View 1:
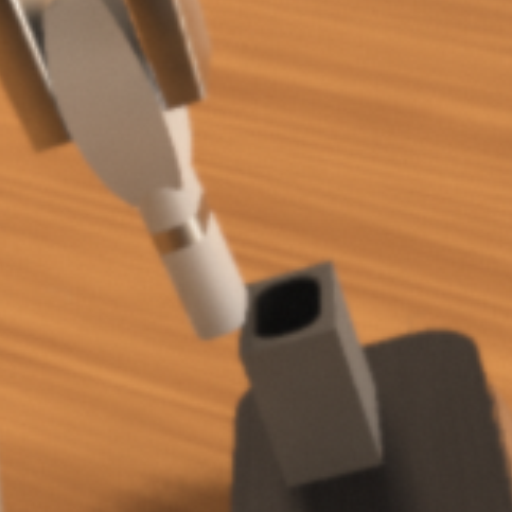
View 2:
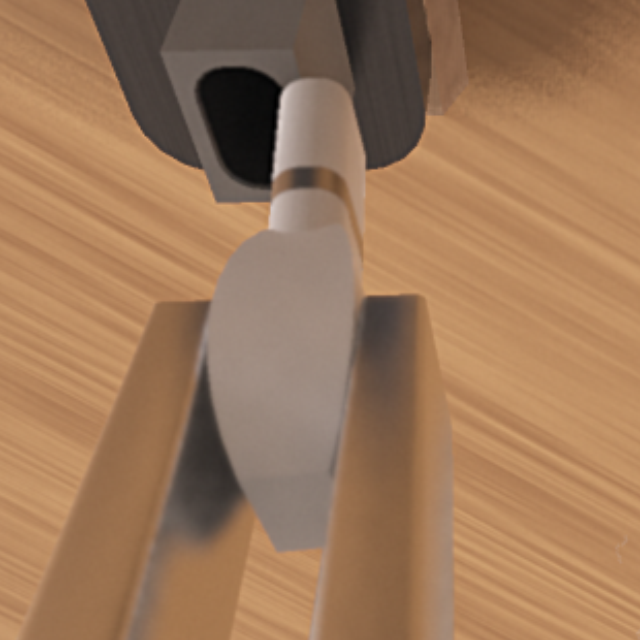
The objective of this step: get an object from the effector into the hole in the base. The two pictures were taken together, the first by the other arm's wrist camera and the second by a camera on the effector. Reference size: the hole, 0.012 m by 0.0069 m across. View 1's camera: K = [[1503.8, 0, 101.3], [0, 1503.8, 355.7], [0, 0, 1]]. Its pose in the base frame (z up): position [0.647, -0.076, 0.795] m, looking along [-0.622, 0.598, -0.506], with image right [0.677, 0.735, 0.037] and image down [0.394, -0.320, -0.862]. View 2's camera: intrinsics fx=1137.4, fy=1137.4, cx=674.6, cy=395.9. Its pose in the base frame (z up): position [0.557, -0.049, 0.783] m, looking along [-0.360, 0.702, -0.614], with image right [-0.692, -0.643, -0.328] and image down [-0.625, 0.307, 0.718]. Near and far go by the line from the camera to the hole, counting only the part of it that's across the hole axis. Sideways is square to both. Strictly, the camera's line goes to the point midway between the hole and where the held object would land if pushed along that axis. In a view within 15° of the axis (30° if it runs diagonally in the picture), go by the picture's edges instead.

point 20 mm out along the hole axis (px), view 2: [204, 300]
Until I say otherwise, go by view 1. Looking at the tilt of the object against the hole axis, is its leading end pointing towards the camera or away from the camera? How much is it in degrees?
towards, 5°
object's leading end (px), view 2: [325, 127]
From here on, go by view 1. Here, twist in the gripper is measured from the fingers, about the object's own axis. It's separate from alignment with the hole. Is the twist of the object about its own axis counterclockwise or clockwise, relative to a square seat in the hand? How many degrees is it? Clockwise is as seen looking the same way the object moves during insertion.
0°
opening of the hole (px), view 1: [286, 305]
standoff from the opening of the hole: 0.14 cm
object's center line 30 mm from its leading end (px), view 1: [104, 54]
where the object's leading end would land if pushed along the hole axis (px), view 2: [327, 117]
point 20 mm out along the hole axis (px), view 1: [225, 135]
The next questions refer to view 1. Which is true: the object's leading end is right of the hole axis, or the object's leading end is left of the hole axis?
left
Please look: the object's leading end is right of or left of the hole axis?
left
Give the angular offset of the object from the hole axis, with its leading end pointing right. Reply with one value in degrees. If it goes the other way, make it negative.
+3
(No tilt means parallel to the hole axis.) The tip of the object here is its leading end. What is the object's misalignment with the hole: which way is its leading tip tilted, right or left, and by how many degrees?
Right, 3 degrees
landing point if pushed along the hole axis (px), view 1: [227, 327]
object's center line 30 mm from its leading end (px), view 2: [307, 427]
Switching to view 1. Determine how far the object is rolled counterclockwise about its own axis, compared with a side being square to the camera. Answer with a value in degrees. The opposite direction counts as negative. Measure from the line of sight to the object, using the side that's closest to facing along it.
-13
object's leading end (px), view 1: [223, 316]
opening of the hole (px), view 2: [252, 130]
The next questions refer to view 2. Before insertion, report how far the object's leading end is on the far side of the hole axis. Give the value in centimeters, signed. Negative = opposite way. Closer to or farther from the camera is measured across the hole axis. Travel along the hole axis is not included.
-0.37
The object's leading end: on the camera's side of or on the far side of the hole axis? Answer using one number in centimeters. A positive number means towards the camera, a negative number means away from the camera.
+0.37
